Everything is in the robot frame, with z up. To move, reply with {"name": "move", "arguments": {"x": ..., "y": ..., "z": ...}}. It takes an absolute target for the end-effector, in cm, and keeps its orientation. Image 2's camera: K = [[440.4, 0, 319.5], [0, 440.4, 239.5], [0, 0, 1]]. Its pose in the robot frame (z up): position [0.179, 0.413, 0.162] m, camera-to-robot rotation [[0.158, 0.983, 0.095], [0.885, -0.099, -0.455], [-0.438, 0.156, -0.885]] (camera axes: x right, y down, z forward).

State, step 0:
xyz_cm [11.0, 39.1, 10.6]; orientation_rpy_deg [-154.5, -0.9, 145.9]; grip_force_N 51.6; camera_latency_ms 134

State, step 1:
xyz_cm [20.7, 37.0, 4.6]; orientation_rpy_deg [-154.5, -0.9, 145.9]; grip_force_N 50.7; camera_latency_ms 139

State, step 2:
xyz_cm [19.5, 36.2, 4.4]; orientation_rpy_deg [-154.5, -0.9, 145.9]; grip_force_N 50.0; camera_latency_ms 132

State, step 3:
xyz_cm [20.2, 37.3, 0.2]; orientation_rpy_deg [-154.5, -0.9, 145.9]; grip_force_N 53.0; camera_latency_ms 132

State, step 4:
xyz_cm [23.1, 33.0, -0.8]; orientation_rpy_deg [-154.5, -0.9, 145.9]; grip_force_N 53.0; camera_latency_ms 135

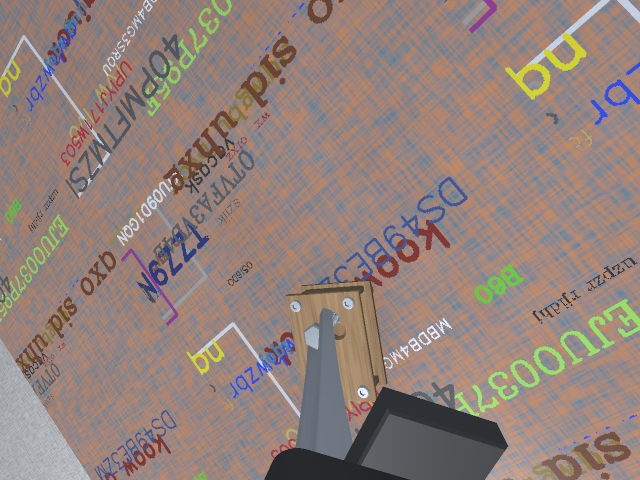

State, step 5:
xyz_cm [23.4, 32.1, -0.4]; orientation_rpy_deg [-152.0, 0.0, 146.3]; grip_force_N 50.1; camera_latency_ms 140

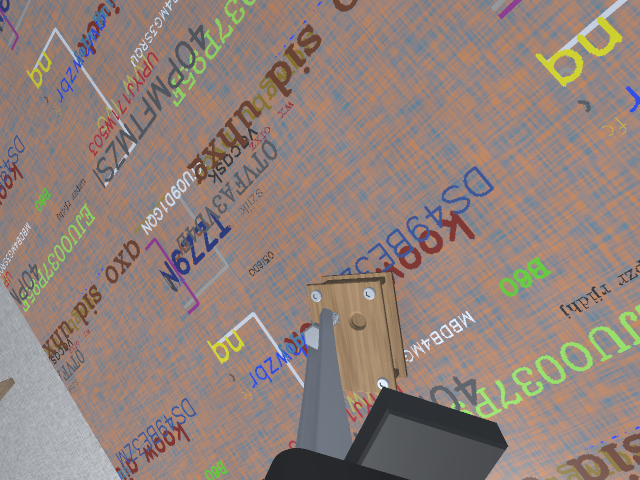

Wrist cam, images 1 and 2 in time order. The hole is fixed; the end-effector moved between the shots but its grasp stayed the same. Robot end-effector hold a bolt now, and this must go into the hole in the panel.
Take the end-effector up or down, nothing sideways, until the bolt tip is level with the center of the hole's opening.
{"name": "move", "arguments": {"x": 23.4, "y": 32.1, "z": -0.8}}

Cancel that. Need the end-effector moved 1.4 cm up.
{"name": "move", "arguments": {"x": 23.4, "y": 32.1, "z": 1.0}}
